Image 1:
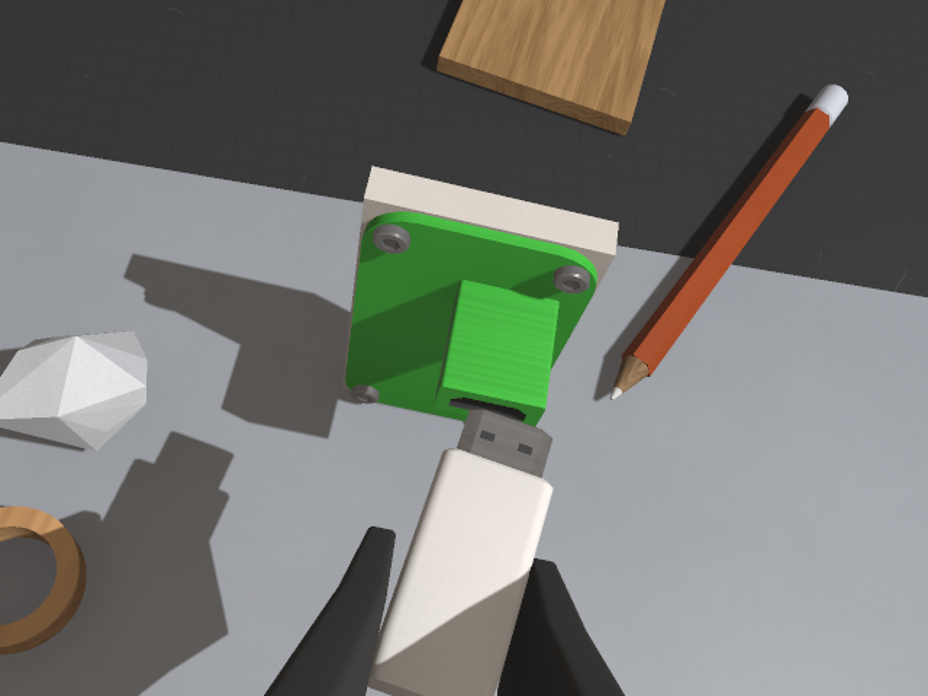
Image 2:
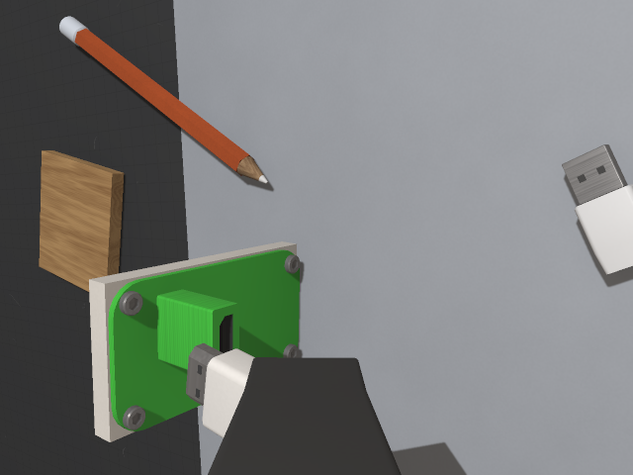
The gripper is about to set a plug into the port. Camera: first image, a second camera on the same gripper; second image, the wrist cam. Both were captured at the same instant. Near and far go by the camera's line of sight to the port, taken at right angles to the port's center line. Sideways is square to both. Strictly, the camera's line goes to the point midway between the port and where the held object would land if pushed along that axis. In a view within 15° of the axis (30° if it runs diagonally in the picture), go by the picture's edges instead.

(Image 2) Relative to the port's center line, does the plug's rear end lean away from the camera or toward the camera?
Away

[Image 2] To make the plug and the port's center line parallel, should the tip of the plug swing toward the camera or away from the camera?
Away

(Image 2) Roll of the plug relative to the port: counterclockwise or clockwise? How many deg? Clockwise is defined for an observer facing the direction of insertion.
Counterclockwise, 1.1°

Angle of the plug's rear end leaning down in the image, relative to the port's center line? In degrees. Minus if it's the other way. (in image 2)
7.4

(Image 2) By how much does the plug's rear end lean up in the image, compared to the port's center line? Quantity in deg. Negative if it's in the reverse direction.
-7.4

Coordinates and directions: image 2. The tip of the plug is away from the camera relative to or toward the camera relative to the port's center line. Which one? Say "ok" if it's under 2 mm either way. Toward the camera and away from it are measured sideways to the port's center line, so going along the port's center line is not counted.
Toward

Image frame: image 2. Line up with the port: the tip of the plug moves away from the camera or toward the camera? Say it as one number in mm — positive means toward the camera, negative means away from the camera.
-21

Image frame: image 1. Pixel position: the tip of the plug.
(511, 424)

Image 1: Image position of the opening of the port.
(488, 408)

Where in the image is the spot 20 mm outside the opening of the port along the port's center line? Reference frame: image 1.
(472, 509)

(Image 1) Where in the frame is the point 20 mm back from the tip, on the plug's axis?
(474, 540)

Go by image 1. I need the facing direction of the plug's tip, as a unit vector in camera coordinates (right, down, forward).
[0.30, -0.83, 0.47]

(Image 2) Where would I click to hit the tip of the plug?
(193, 371)

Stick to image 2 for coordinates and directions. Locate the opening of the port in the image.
(226, 341)

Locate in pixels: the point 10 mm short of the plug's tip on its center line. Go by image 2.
(223, 388)

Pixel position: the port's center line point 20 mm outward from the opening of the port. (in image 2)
(280, 357)

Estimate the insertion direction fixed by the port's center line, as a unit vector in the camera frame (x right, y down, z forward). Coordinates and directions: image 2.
[-0.79, -0.12, 0.60]

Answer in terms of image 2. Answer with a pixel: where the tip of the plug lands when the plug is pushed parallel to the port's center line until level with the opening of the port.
(159, 359)

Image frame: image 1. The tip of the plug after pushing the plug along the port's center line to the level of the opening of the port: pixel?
(521, 355)
